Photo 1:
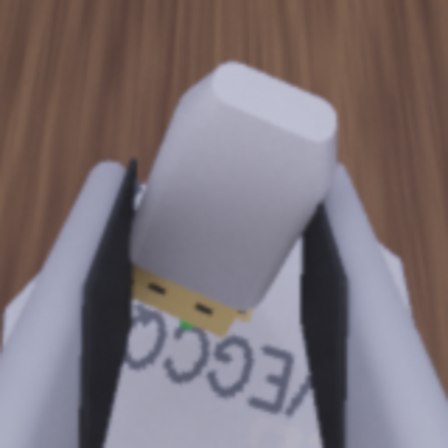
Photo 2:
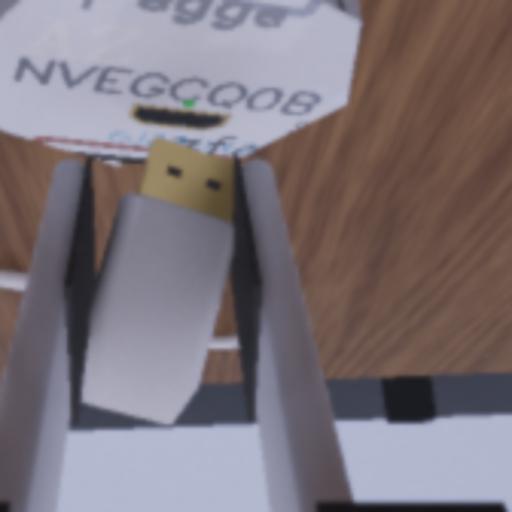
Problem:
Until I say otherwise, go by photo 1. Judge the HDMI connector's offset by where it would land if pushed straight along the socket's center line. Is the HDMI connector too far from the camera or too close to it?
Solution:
Too close to the camera, by 4.3 mm.
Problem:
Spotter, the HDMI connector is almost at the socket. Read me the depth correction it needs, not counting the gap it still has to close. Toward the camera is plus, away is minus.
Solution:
-4.3 mm
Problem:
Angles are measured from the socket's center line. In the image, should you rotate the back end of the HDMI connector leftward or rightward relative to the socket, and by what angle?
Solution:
Leftward, 20°
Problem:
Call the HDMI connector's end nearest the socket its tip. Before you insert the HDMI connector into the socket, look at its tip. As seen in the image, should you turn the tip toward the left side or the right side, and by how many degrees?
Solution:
The right side, 20 degrees
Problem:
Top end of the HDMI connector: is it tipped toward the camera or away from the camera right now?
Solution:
away
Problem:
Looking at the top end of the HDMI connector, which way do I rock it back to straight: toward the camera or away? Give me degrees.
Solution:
Toward the camera, 9°
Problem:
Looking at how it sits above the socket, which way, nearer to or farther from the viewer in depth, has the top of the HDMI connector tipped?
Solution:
Away from the viewer
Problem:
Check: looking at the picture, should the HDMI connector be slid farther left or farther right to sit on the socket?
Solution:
Farther right
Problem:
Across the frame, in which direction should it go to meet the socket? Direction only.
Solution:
right
